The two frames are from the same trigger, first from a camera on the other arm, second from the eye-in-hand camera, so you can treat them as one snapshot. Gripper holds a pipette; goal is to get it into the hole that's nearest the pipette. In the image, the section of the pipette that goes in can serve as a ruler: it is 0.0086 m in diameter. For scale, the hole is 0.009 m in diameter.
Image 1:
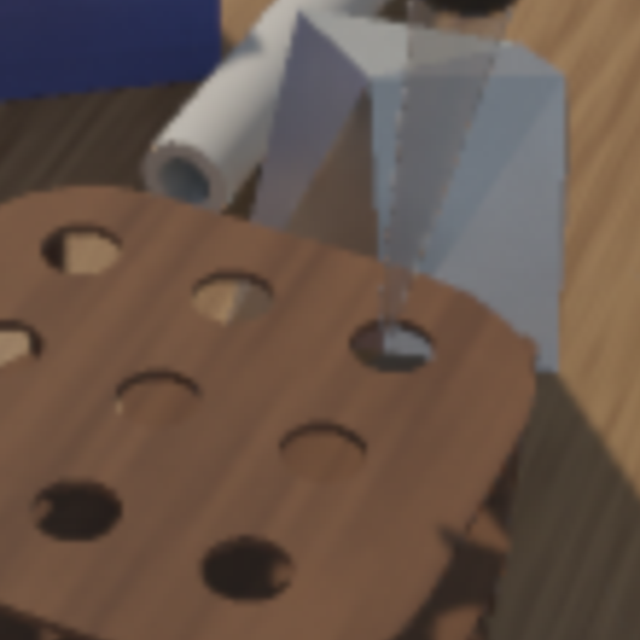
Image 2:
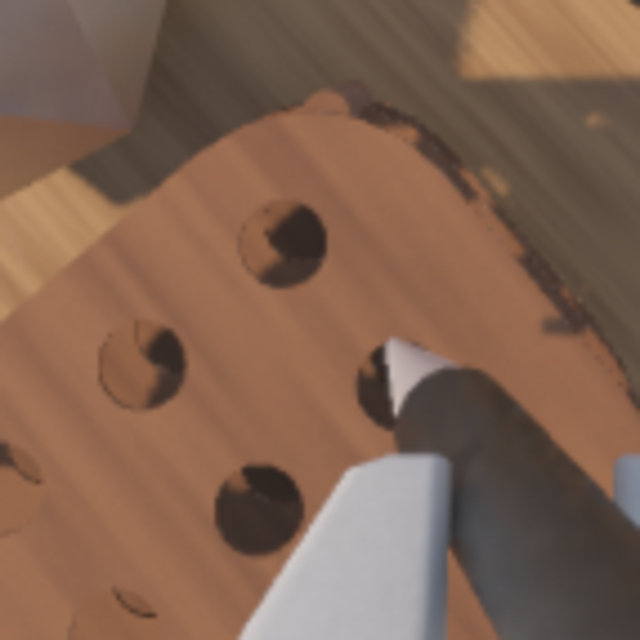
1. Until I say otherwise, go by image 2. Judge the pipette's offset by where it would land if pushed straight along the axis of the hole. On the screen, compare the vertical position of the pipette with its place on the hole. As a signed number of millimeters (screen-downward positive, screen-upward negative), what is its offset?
-6.0 mm

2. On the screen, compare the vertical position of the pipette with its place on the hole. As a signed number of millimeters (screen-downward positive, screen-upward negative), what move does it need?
+6.0 mm

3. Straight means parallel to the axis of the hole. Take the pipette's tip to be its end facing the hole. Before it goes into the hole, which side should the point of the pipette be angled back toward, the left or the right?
It should be angled back toward the right.
